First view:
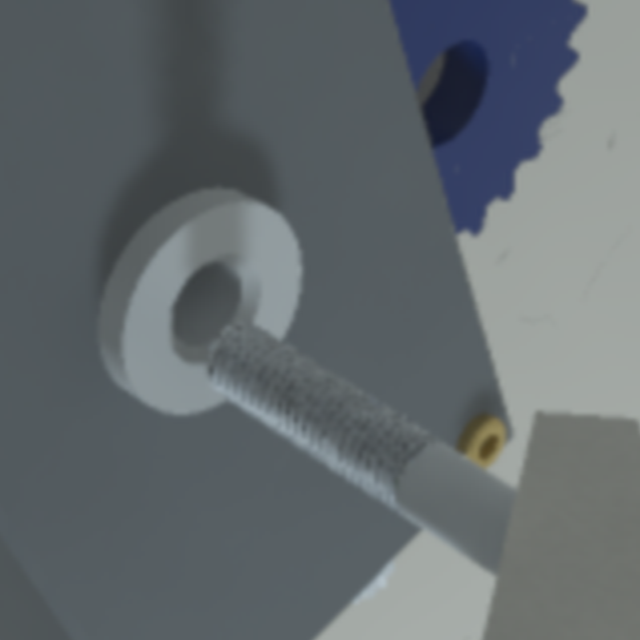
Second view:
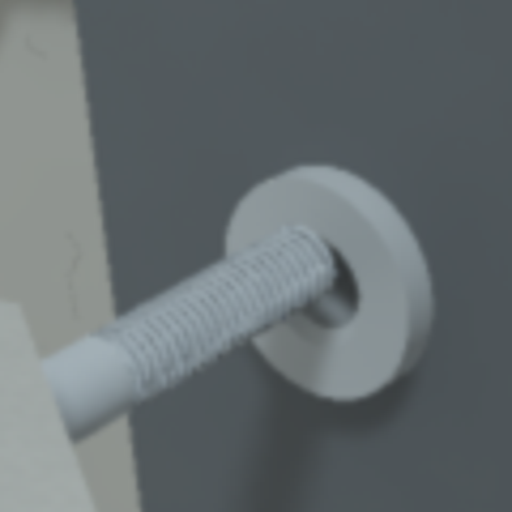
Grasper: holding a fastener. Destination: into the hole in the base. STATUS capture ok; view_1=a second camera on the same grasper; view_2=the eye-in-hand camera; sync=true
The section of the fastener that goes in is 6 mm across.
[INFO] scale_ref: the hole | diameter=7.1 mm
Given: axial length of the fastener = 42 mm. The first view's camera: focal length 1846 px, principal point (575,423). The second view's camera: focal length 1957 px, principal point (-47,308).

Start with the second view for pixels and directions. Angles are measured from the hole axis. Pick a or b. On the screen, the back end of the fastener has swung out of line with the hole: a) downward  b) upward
a
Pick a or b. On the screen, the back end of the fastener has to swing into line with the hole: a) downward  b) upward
b
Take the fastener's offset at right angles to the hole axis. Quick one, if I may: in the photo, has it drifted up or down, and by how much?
Up, 2.2 mm
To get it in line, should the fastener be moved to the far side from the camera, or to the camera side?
To the far side from the camera, 2.6 mm.
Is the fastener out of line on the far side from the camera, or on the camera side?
On the camera side, 2.6 mm.
